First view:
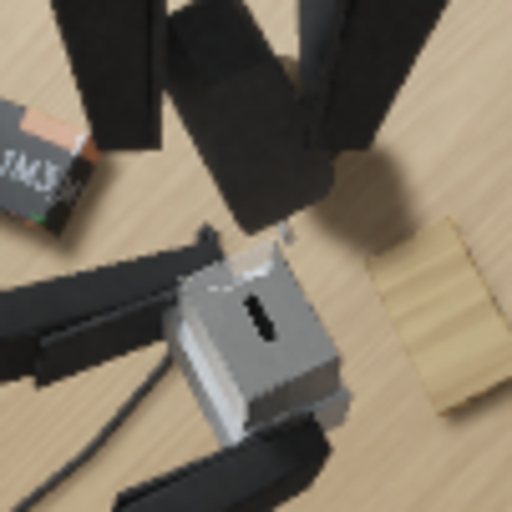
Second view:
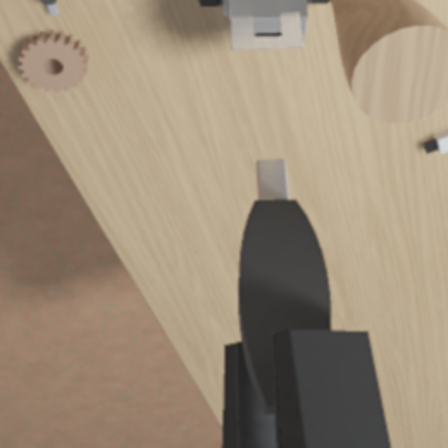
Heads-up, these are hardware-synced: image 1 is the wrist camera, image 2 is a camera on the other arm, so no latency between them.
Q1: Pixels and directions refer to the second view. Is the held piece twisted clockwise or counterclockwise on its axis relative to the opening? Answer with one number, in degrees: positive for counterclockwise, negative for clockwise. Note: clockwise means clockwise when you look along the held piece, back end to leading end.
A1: -1
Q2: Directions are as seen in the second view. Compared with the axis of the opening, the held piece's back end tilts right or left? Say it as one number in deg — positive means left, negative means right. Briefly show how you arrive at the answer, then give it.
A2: Leading end at (270, 160)
30 mm back along its center line: (284, 320)
If it were straight, that would be at (281, 328)
The difference has a component of 3.0 px right
At about 6.05 px/mm, that's 3.0 / 6.05 = 0.5 mm
Its back end leans asin(0.5 / 30) = 1° that way, so its leading end points left
=> -1
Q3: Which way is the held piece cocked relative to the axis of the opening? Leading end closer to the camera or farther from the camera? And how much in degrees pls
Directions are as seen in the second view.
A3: farther, 10°
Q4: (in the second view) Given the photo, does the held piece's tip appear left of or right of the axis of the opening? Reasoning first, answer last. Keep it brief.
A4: Leading end at (270, 160), opening at (268, 34)
Gap along the axis ≈ 30.1 mm
Pushed straight in, it lands at (262, 35)
Its miss has a component of 6.0 px left
Scale that way ≈ 4.42 px/mm
Offset = 6.0 / 4.42 = 1.4 mm
=> left
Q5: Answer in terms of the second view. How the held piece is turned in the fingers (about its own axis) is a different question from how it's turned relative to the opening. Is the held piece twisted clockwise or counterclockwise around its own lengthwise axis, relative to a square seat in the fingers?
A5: counterclockwise
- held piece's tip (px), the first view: (278, 220)
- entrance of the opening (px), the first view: (260, 318)
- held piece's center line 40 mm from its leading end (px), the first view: (220, 50)
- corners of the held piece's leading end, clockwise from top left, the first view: (259, 199), (271, 193), (298, 241), (285, 248)
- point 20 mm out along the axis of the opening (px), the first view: (266, 250)
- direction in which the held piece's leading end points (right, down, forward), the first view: [0.21, 0.34, 0.92]
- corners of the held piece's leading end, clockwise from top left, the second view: (255, 159), (285, 158), (285, 162), (255, 163)
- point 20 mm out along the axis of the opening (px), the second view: (274, 114)
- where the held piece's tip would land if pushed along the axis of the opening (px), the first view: (267, 326)
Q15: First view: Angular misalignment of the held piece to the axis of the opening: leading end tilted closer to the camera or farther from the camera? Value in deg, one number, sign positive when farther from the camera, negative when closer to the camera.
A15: +5
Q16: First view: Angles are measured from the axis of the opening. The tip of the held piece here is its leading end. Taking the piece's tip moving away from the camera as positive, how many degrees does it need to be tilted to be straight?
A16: -5°
